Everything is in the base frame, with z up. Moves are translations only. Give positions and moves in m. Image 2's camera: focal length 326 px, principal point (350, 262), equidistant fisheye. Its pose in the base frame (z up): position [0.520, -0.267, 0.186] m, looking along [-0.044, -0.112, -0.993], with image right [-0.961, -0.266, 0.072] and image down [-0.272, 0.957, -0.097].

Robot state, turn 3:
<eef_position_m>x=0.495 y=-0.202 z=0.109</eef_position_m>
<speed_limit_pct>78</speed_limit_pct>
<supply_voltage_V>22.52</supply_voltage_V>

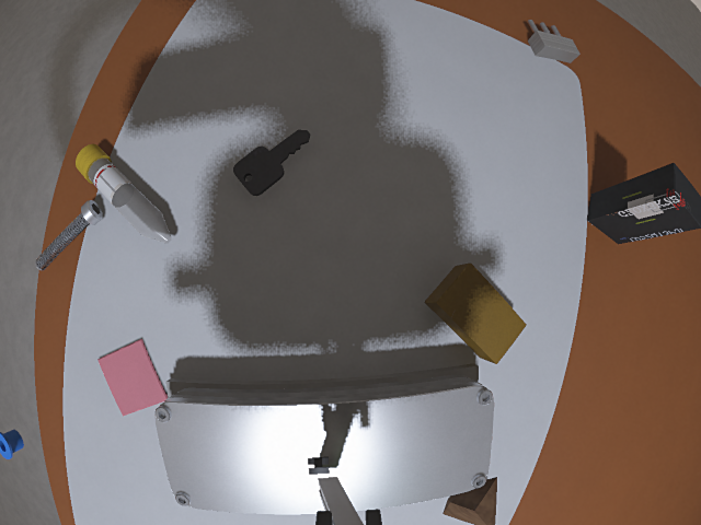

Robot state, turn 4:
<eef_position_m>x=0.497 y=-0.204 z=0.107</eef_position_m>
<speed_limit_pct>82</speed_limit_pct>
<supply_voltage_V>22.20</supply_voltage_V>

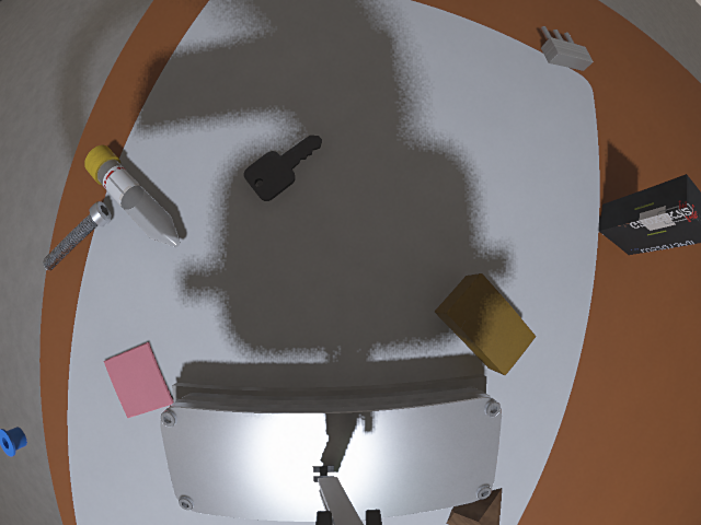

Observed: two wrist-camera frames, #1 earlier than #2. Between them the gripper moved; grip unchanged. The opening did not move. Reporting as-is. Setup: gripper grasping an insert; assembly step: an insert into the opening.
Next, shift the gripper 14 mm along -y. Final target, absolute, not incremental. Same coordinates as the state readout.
x=0.497 y=-0.218 z=0.107

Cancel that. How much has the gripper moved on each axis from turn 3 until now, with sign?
x=0.002 y=-0.002 z=-0.002

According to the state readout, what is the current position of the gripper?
x=0.497 y=-0.204 z=0.107

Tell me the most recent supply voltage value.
22.20 V
